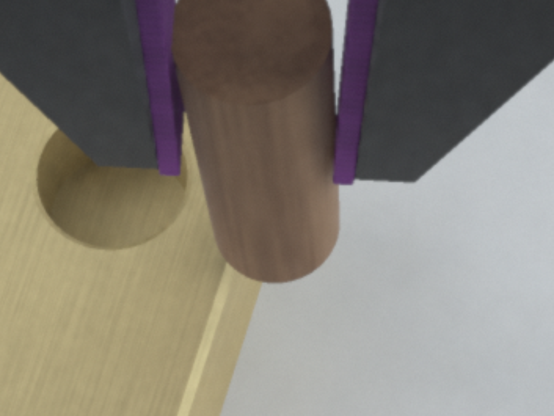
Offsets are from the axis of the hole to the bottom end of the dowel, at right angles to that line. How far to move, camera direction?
8.2 mm away from the camera.

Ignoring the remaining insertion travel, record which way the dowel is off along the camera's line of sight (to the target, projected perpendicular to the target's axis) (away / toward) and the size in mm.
Toward, 8.2 mm

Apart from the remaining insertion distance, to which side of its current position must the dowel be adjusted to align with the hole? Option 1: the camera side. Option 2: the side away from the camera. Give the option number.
2

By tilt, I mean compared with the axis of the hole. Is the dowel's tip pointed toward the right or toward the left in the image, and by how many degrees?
Toward the right, 3°

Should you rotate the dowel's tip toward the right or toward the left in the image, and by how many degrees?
Toward the left, 3°

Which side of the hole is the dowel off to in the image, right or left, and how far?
Right, 15.3 mm
